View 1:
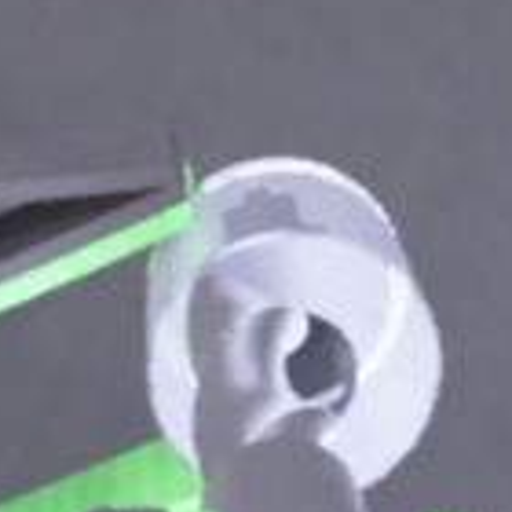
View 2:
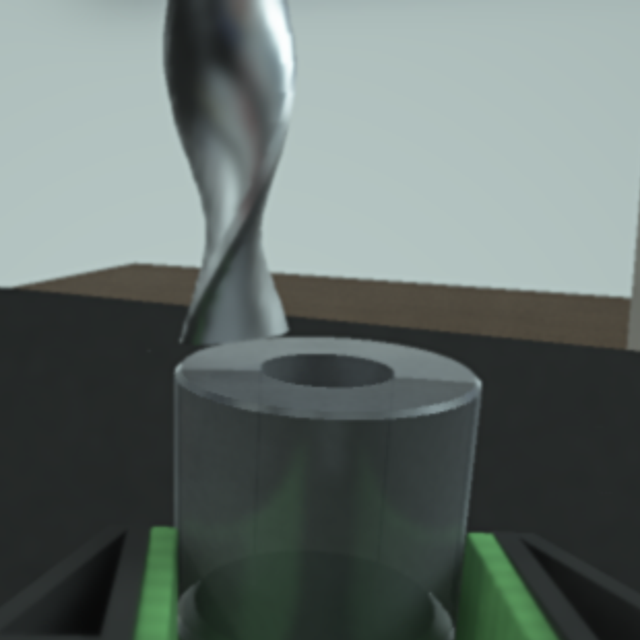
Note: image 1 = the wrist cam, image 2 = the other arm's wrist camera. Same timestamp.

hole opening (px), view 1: (293, 374)
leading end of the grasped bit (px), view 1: (243, 314)
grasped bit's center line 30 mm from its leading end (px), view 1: (268, 454)
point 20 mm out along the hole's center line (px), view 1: (315, 481)
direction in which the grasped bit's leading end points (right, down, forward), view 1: [0.00, -0.34, 0.94]
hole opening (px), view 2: (326, 369)
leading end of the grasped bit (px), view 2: (235, 336)
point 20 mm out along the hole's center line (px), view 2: (344, 68)
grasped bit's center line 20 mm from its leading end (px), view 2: (228, 21)
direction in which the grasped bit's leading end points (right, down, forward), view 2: [0.02, 0.94, 0.34]
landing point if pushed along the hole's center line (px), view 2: (234, 372)
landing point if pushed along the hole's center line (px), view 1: (241, 303)
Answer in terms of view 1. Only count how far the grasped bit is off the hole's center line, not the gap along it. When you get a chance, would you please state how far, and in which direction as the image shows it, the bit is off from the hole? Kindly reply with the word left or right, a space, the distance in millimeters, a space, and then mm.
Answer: left 2.9 mm
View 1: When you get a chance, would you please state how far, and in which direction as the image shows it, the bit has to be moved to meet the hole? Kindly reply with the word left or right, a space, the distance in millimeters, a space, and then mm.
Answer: right 2.9 mm
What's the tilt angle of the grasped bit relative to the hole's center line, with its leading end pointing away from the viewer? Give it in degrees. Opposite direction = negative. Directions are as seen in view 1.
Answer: 3
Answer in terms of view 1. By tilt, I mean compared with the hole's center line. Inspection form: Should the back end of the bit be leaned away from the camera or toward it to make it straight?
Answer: The back end should be leaned 3° away from the camera.
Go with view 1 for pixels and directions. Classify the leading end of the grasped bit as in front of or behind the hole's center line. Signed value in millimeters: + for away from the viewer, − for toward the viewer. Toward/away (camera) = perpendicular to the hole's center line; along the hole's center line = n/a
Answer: -6.1
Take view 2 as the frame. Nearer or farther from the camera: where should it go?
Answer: farther
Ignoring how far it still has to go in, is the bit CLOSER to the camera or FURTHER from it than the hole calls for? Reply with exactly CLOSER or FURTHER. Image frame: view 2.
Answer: CLOSER
